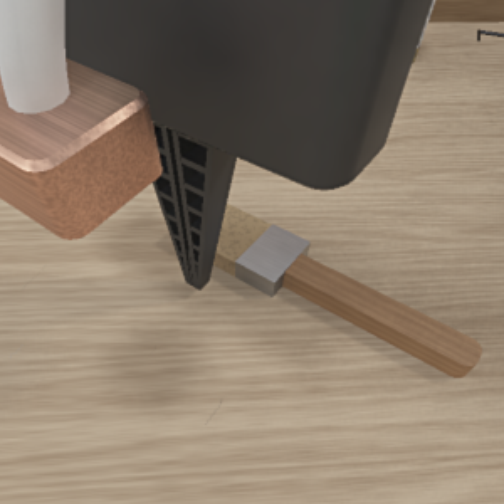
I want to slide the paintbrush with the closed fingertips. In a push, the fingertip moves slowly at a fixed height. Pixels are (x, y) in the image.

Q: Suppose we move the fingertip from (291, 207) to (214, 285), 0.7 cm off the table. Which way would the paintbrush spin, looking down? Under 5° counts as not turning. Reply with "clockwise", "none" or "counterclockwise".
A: counterclockwise
